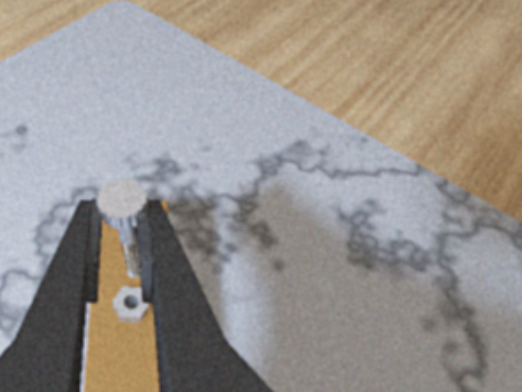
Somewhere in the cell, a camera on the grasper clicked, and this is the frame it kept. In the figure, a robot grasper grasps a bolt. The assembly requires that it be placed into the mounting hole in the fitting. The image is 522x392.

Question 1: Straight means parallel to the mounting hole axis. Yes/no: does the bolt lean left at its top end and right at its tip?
yes

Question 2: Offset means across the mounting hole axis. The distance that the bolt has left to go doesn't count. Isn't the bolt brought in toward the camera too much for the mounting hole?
Yes

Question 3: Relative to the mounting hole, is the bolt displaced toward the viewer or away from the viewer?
Toward the viewer

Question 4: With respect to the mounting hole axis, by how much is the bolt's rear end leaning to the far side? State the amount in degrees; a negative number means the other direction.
1

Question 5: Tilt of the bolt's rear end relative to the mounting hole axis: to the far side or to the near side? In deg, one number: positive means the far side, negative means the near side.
1
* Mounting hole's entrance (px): x=131, y=302
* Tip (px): x=135, y=270
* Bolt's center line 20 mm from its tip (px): x=128, y=230
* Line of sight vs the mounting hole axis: 25°
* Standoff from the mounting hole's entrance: 25.4 mm
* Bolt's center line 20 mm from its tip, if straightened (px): x=137, y=232
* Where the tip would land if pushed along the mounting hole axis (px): x=133, y=309
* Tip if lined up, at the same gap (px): x=132, y=262
